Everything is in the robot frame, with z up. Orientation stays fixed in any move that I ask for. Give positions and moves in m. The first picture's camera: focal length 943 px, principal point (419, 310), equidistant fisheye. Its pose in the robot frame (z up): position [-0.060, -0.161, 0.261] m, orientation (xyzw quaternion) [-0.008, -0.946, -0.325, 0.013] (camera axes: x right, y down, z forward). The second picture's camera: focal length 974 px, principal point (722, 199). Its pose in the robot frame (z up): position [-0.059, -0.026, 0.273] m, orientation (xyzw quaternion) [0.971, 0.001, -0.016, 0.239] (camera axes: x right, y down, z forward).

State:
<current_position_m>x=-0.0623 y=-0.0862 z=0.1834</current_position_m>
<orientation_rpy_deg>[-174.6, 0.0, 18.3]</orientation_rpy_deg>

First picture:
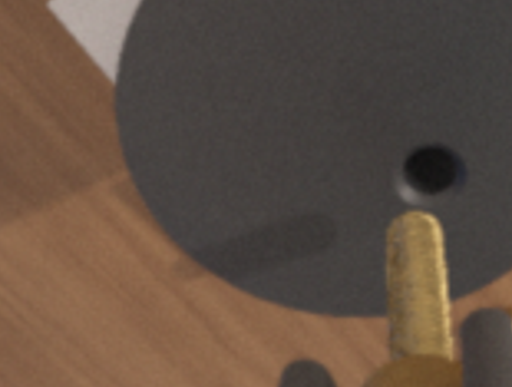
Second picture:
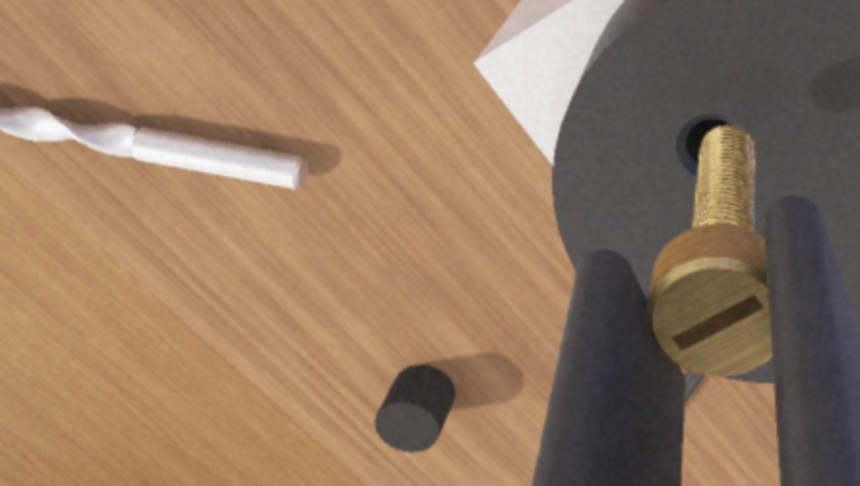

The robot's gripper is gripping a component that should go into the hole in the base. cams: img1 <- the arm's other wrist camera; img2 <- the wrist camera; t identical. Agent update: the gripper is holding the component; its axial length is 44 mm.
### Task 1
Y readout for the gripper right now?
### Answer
-0.0862
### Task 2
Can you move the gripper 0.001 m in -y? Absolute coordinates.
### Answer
x=-0.0623 y=-0.0872 z=0.1834
